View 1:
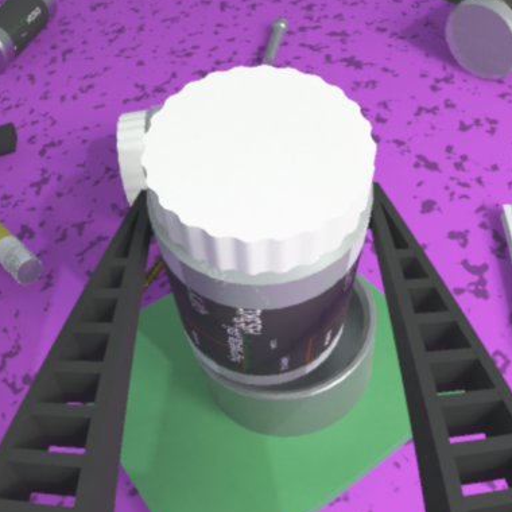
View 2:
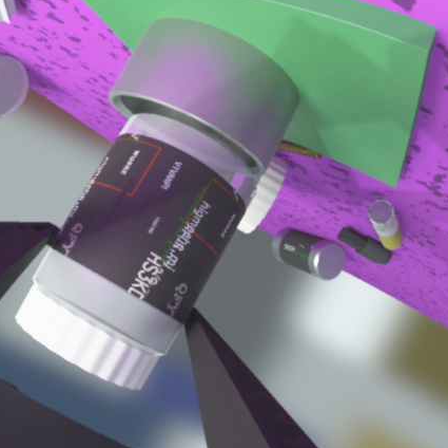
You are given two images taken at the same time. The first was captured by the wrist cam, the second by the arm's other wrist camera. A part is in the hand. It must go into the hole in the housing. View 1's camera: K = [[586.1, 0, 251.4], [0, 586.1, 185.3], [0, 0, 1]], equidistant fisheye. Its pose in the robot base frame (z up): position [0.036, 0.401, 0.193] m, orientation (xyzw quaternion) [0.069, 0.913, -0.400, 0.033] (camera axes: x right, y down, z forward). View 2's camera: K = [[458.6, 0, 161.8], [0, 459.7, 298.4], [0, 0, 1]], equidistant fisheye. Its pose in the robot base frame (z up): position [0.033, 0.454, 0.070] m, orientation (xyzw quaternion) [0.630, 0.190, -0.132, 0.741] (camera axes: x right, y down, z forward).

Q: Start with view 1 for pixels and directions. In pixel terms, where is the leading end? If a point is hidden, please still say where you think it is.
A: (263, 310)
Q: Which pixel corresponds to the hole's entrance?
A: (281, 315)
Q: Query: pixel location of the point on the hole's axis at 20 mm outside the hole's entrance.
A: (276, 277)
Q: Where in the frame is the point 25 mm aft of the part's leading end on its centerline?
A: (262, 271)
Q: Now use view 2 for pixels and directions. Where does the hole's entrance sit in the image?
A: (185, 136)
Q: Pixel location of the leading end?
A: (194, 154)
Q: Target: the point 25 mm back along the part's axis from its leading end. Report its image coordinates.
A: (158, 214)
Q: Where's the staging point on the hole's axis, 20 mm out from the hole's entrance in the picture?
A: (159, 186)
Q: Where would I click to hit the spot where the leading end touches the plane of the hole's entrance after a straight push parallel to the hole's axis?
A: (199, 143)
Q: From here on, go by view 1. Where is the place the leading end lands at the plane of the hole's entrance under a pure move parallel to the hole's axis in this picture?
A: (264, 318)
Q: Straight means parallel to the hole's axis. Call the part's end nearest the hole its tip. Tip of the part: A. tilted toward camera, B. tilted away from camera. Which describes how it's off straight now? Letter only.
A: B
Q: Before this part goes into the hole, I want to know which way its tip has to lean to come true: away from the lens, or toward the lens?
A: Toward the lens
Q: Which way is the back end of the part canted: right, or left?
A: It's canted right.
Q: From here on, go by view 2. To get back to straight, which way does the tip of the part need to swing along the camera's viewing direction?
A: Toward the camera
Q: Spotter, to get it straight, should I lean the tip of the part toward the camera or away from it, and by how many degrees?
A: Toward the camera, 10°
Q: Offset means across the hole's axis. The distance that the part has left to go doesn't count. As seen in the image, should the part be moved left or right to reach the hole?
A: Left
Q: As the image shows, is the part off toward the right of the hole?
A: Yes
